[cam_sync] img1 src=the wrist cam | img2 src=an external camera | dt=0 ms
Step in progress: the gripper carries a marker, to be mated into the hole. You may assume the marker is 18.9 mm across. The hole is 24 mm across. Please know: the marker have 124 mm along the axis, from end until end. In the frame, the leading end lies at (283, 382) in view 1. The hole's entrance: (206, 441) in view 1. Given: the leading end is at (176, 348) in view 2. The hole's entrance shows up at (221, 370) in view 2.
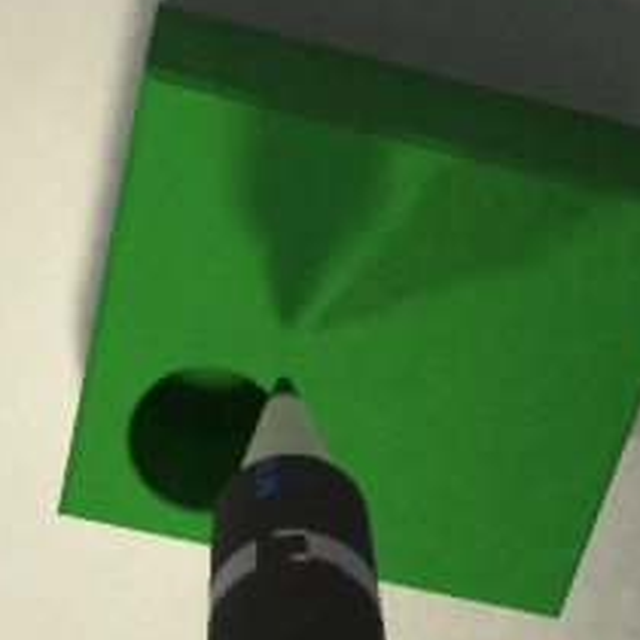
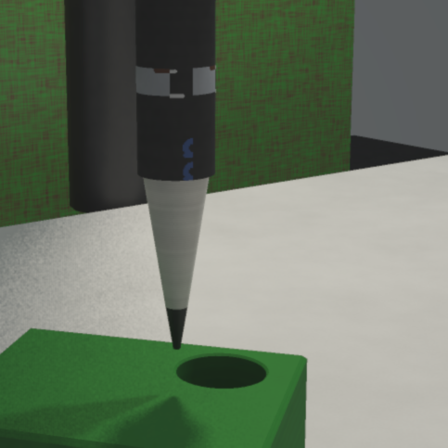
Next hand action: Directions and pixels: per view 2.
Shift the marker 11.4 mm to the right and 14.2 mm further from the camera. Then push it straight in.
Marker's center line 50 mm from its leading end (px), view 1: (291, 544)
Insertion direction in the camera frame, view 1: [-0.02, -0.54, 0.84]
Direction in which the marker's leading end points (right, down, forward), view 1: [-0.02, -0.54, 0.84]
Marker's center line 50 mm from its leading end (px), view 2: (176, 153)
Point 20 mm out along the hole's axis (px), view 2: (221, 298)
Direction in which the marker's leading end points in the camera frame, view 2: [0.02, 0.98, 0.22]
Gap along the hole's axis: 11.4 mm
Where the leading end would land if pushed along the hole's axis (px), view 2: (176, 390)
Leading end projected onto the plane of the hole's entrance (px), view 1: (281, 352)
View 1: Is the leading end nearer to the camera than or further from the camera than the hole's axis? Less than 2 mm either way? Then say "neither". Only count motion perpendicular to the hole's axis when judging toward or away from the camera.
Nearer
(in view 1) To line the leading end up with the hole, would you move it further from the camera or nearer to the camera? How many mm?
Further, 14.4 mm
